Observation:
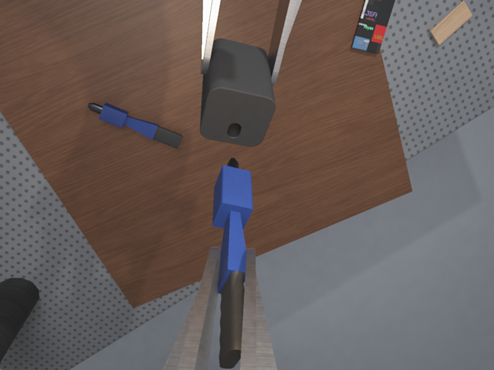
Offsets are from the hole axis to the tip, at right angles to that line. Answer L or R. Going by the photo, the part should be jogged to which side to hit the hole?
R
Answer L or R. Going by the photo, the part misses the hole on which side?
L
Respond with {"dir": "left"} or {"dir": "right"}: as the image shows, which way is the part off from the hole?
{"dir": "left"}
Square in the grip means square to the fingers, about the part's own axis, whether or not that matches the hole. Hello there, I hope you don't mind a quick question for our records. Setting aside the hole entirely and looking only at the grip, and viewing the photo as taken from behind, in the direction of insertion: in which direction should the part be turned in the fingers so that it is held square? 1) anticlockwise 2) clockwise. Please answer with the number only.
1
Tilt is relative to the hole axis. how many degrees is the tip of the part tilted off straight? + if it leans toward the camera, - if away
-3°
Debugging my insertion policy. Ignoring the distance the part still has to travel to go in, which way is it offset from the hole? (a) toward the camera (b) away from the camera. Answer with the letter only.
b
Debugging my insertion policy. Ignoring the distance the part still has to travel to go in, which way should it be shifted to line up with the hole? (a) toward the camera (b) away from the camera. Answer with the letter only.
a
